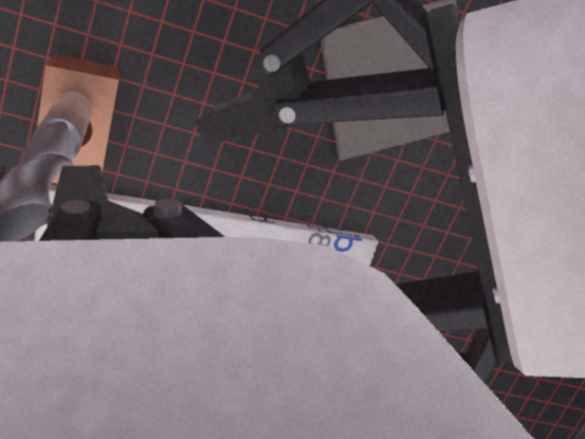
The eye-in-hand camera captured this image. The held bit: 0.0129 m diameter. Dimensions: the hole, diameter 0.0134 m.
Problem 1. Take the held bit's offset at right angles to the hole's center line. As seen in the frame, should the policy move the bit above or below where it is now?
Below

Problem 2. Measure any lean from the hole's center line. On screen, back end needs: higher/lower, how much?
Lower, 1.5°

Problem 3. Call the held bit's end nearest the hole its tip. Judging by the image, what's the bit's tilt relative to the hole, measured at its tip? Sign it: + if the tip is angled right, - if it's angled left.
1.6°

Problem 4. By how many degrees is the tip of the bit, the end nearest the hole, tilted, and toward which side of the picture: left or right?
1.6° to the right

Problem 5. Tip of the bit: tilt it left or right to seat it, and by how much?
Left by 1.6°
